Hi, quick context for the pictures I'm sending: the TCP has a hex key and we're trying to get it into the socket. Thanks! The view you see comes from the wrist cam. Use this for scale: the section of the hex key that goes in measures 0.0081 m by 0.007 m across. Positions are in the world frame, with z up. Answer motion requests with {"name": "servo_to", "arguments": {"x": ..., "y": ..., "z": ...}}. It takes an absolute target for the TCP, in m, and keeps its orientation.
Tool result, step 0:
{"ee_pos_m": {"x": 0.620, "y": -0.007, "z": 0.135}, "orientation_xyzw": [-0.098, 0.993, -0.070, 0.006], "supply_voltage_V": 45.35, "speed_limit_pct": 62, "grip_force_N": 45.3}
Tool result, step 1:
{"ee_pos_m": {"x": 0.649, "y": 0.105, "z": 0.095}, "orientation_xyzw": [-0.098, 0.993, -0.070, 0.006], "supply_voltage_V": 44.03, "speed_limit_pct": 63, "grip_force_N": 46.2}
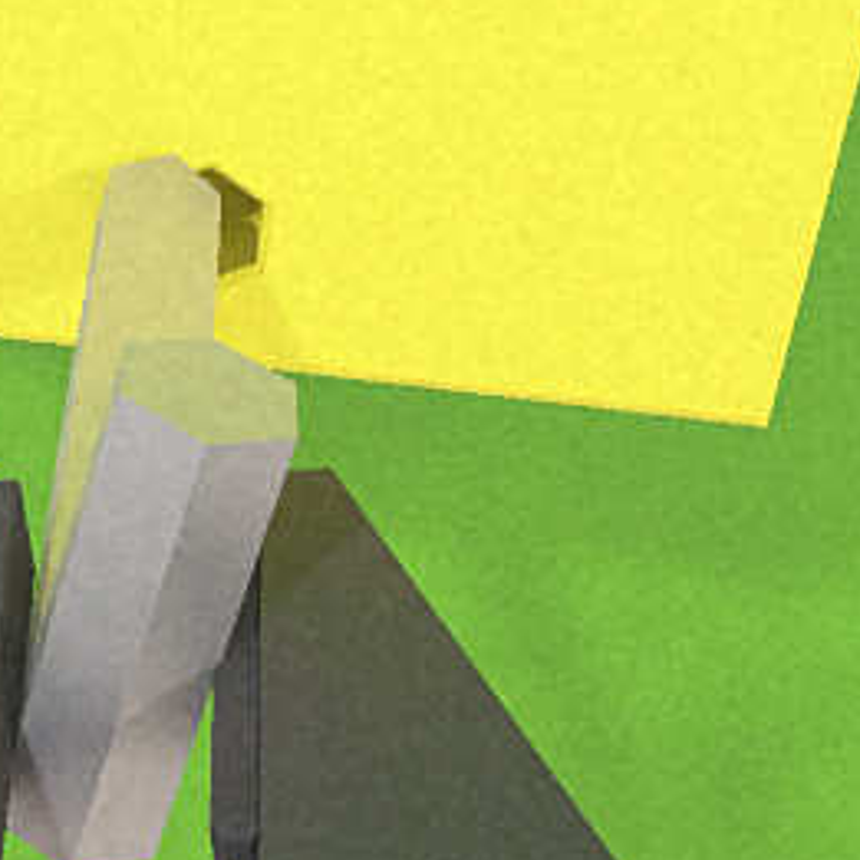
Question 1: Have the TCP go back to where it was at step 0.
{"name": "servo_to", "arguments": {"x": 0.620, "y": -0.007, "z": 0.135}}

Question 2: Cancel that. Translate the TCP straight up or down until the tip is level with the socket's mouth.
{"name": "servo_to", "arguments": {"x": 0.649, "y": 0.105, "z": 0.095}}
